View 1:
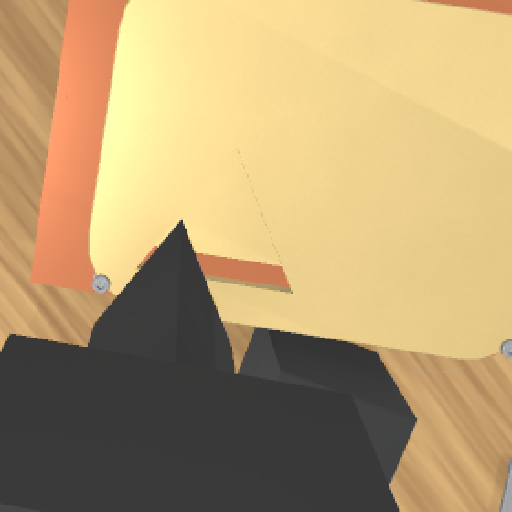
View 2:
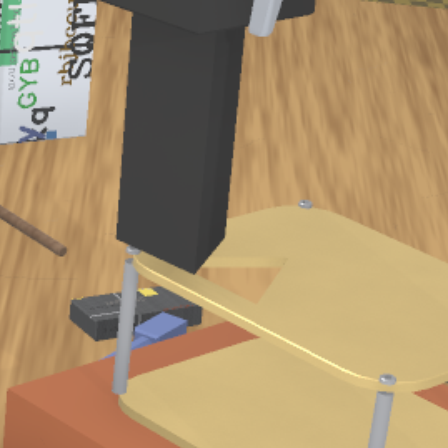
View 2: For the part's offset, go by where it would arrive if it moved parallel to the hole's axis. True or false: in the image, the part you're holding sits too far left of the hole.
True
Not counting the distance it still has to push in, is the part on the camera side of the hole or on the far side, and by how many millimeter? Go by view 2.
On the camera side, 3.5 mm.
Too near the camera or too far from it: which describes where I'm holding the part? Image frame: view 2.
Too near the camera.
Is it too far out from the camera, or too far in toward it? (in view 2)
Too far in toward the camera, 3.5 mm.
